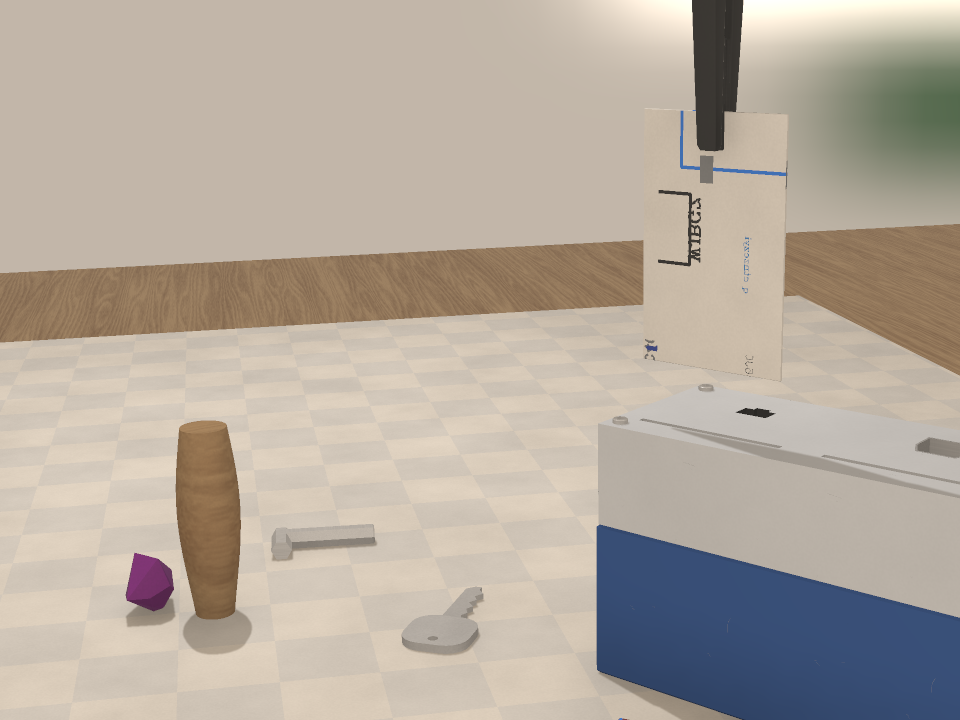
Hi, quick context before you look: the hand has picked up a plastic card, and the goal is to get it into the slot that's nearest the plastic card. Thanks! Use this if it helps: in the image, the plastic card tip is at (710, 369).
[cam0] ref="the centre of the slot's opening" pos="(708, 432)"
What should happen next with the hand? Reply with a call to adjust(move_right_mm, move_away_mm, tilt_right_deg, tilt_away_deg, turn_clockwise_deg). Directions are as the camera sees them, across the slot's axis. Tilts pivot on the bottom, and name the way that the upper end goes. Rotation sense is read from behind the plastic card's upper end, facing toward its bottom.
adjust(-0.2, -0.4, 0, 0, 0)
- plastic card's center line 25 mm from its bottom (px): (711, 296)
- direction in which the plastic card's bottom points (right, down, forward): [0.02, 0.97, 0.24]
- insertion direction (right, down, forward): [0.02, 0.97, 0.24]

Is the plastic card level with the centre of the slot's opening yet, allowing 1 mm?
no
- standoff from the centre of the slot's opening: 22.1 mm
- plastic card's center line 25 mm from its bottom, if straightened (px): (711, 296)
